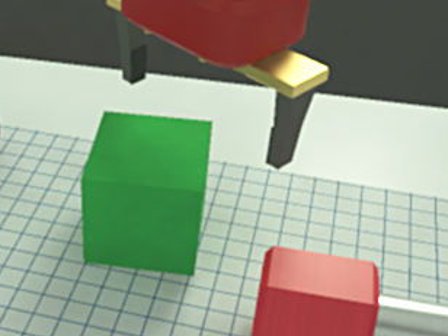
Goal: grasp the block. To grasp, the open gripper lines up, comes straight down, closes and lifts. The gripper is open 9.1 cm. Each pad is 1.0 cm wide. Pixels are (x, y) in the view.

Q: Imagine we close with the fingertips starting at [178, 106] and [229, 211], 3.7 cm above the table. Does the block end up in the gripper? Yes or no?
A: No
